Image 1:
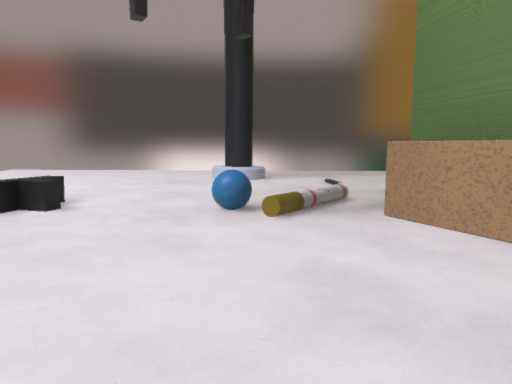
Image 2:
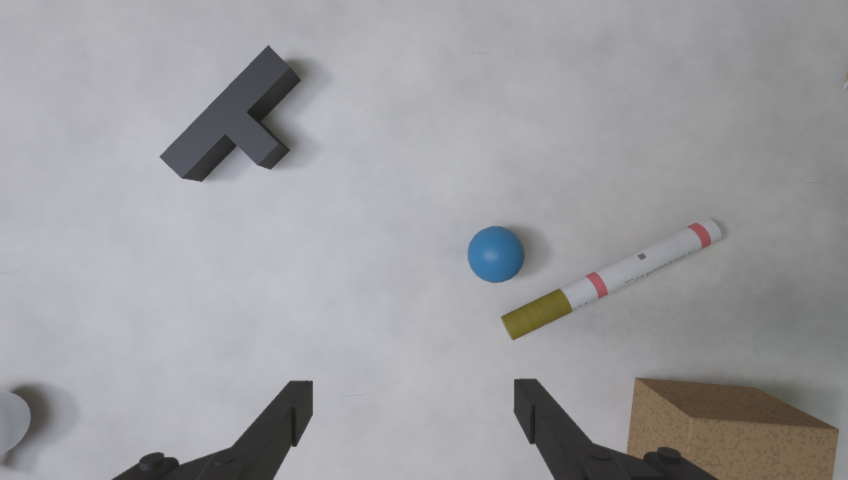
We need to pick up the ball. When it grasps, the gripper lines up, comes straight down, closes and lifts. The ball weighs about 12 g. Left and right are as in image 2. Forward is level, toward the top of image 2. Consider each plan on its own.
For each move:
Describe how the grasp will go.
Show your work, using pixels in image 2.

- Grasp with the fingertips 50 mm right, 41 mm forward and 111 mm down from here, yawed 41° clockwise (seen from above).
Open fingertips: (456, 212) and (542, 286)
Their height above the table: 20 mm
Way in: clear.
The fingers overlap it by 14 mm from their tips.
Width at the pads: 32 mm
Once gripped, the pads press on it about 10° from head-on.
Weight: about 12 g
Center of mass: (495, 254), 3 mm horizontally from the middle of where it's gripped
The pads can hold that.
Answer: It's held firmly, and lifts cleanly.

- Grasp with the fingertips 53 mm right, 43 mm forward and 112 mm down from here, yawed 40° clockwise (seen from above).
Open fingertips: (461, 209) and (547, 282)
Their height above the table: 19 mm
Way in: clear.
The fingers overlap it by 15 mm from their tips.
Width at the pads: 32 mm
Once gripped, the pads press on it about 15° from head-on.
Weight: about 12 g
Center of mass: (495, 254), 7 mm horizontally from the middle of where it's gripped
The pads can hold that.
Answer: It's held firmly, and lifts cleanly.
